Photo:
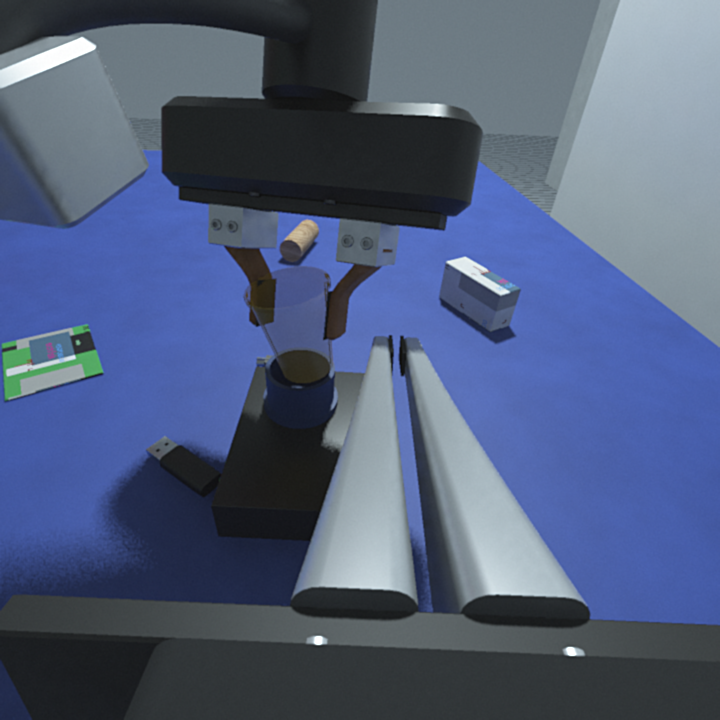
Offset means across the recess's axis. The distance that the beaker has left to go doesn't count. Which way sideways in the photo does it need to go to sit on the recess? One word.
left

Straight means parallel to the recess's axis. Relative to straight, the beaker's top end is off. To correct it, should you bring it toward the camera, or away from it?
toward

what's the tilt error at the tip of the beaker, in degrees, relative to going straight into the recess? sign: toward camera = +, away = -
+2°

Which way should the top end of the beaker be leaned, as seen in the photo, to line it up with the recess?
Right

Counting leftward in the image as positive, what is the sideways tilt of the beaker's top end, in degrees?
11°

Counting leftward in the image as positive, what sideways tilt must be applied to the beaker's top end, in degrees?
-11°

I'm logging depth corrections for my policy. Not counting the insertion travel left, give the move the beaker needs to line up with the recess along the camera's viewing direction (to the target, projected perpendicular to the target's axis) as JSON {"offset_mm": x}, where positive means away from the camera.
{"offset_mm": 5.8}

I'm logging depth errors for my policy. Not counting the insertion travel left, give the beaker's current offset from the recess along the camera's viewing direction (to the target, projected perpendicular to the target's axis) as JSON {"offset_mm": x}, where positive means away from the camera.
{"offset_mm": -5.8}

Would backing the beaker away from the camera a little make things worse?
No
